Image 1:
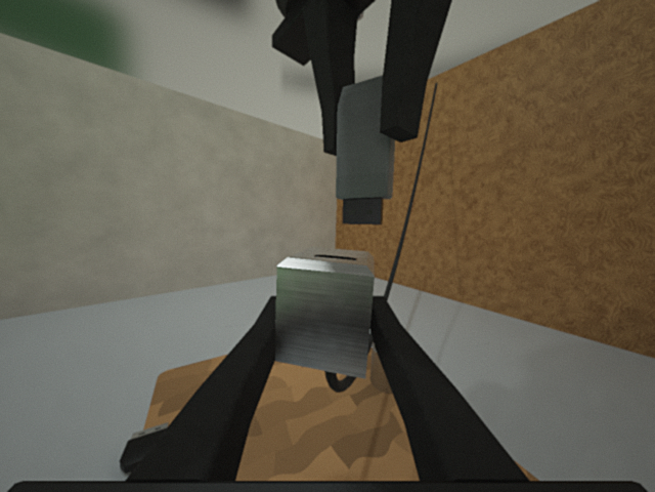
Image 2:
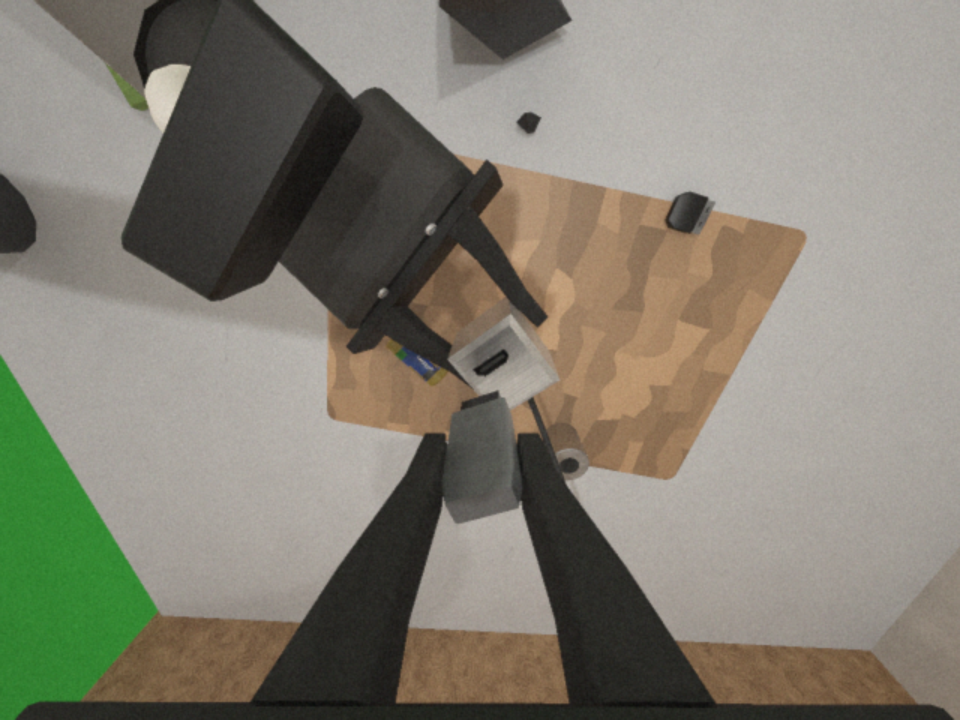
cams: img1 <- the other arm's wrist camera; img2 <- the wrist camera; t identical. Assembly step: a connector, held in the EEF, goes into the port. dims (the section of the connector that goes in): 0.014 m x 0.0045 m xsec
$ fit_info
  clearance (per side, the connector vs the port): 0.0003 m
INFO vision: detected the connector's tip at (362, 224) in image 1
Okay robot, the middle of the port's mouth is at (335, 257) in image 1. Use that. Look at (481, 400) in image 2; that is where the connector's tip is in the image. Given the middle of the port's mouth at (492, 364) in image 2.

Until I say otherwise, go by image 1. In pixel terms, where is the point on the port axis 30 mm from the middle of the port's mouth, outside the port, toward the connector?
(341, 168)
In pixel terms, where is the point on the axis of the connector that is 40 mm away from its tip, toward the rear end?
(366, 105)
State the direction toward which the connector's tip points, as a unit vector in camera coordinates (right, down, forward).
[-0.02, 0.99, 0.10]
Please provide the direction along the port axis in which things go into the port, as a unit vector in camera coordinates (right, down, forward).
[-0.06, 0.99, 0.14]
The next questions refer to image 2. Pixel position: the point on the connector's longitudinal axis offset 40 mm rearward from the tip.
(482, 485)
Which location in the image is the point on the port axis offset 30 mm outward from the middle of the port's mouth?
(490, 406)
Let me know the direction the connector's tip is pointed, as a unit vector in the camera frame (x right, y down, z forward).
[0.00, -0.40, 0.92]
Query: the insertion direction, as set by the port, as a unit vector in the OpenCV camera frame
[0.05, -0.40, 0.91]
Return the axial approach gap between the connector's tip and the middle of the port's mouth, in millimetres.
11.8 mm
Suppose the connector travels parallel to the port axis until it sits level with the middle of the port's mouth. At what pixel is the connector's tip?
(483, 385)
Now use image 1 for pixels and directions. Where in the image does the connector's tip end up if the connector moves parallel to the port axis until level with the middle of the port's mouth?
(360, 256)
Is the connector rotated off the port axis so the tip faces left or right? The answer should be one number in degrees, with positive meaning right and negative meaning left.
2.3
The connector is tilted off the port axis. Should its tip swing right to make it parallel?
No
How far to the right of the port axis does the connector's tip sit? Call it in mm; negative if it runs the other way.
8.6
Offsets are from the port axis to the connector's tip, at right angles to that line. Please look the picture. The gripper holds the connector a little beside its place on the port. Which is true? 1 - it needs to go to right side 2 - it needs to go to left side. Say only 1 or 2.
2
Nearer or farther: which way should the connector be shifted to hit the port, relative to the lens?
Nearer
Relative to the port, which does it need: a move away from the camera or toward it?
toward
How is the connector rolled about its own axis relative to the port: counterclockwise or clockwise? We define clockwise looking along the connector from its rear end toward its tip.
Clockwise
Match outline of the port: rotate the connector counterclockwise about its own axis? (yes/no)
Yes
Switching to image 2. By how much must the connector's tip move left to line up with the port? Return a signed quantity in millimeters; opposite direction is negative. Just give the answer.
-2.9
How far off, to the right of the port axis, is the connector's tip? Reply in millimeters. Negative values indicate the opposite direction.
-2.9
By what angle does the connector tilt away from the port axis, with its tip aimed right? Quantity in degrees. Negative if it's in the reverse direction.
-2.7
